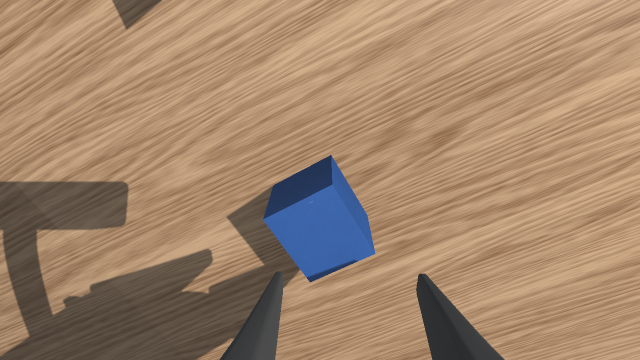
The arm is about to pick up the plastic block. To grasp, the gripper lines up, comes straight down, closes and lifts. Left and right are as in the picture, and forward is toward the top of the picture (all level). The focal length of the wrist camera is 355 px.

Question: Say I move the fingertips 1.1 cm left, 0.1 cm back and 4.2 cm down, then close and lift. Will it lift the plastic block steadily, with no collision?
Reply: Yes.

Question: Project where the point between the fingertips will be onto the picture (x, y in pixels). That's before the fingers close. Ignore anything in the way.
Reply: (321, 222)

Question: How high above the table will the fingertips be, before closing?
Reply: 1.8 cm

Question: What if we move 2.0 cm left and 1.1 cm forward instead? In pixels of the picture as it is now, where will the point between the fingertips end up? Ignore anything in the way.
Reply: (294, 257)

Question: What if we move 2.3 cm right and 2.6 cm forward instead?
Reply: (421, 221)

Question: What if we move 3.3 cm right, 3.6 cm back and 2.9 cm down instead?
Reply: (410, 298)

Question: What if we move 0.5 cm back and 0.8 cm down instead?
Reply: (348, 278)

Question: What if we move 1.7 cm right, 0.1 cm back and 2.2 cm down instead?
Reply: (386, 248)
